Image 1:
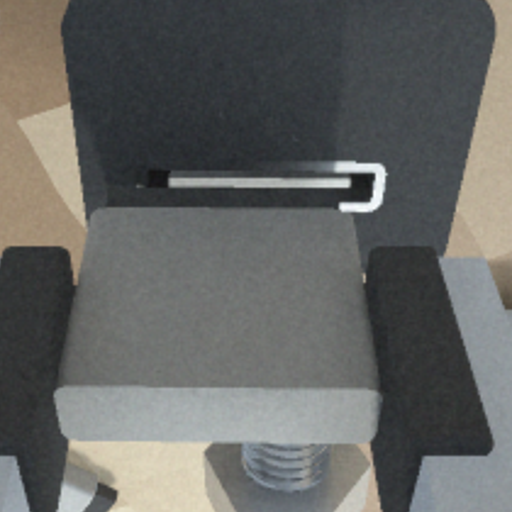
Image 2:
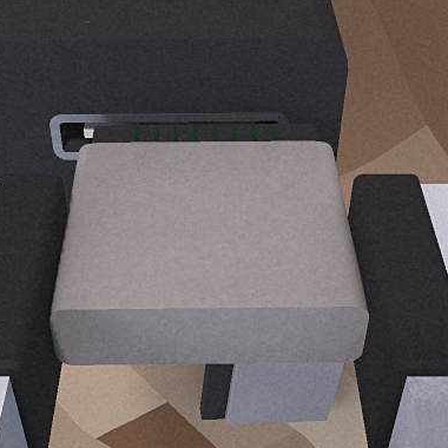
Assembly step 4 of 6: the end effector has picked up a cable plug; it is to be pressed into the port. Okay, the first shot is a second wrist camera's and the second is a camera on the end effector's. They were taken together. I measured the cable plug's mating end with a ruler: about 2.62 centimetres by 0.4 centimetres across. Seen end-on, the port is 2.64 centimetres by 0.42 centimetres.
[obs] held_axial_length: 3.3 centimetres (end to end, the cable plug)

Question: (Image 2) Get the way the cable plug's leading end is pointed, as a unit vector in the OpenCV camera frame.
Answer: [-0.01, -0.68, 0.73]

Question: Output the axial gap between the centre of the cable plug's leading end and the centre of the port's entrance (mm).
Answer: 2 mm

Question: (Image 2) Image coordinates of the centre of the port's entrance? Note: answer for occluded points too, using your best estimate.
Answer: [169, 136]

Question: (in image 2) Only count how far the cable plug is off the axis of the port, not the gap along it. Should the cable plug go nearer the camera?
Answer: No

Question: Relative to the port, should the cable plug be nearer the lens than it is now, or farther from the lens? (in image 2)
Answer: Farther

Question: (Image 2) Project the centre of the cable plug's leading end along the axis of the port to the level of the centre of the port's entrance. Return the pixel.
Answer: [205, 129]

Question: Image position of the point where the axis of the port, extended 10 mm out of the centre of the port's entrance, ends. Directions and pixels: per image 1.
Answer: [261, 237]

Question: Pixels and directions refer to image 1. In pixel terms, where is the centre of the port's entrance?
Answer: [259, 186]

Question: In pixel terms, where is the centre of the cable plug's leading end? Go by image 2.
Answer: [205, 137]

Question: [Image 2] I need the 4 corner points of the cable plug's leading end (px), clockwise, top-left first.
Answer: [93, 124], [316, 122], [313, 151], [97, 152]

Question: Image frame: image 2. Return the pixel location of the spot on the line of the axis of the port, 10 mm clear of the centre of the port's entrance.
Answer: [168, 186]

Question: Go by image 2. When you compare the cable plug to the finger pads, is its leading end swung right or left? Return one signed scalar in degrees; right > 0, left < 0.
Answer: -0.8

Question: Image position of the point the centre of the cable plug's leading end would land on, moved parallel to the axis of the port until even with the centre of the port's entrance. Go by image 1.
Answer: [222, 193]

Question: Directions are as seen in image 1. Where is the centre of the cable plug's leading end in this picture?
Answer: [222, 202]

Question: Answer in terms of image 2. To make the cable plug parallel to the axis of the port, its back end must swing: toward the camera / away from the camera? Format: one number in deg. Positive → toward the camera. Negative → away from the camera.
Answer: -1.0

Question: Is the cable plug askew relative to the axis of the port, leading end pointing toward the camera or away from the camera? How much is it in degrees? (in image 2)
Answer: Away, 1.0 deg

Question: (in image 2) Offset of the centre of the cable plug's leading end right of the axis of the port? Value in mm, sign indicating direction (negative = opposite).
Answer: 4

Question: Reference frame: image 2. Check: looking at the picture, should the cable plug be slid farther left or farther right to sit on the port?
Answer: Farther left

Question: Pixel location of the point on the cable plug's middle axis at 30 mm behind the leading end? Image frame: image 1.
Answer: [218, 392]
